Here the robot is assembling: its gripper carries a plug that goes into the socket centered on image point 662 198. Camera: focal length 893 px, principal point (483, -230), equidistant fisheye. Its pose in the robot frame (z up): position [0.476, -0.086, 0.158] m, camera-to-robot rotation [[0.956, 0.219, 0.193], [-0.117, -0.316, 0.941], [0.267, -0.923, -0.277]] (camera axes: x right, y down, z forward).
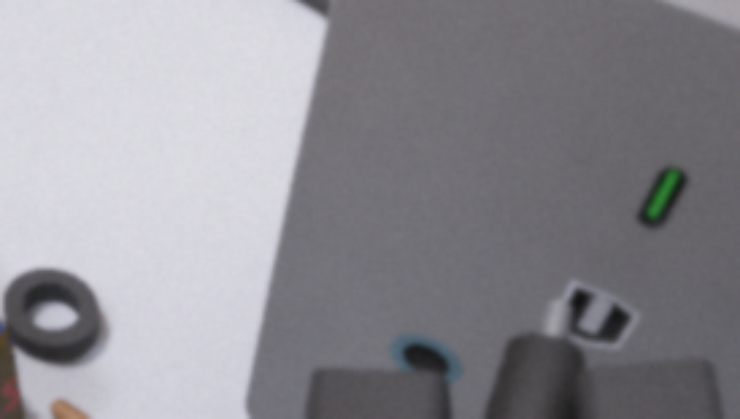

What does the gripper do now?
Swing the plug's tail end 5° to the left and 4° nearer to the camera, pivoting on its leading end. Twist it 17° clockwise, as seen from its tail end. Move the plug 6.1 mm to the right and 14.2 mm nearer to the camera. Then slide it straight in.

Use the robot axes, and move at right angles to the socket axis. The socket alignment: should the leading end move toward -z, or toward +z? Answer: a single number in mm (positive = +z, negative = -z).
14.8

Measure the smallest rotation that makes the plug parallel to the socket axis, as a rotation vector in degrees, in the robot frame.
[-3, 2, -6]

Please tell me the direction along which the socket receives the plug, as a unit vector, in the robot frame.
[0.45, 0.89, 0.00]

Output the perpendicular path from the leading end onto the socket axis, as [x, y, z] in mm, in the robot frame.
[3.8, -1.9, 14.8]

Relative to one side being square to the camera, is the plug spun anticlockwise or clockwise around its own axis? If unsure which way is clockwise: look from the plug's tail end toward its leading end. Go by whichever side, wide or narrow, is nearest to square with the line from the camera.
Anticlockwise

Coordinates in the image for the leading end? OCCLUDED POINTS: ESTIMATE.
(559, 322)

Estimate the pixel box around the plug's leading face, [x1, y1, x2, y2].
[547, 298, 571, 345]

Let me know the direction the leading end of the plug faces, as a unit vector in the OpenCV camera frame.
[0.24, -0.28, 0.93]

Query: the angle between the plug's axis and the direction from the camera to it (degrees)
52

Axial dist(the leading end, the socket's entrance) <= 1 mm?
No

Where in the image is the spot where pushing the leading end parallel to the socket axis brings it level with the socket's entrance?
(577, 274)

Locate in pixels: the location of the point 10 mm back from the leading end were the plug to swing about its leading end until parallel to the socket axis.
(532, 389)
